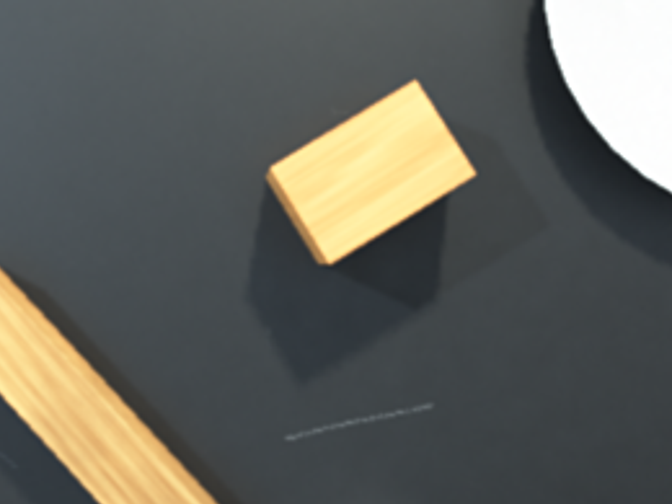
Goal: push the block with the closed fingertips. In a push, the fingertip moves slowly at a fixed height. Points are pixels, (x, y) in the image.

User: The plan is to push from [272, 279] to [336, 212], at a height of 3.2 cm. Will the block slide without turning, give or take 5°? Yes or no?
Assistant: Yes
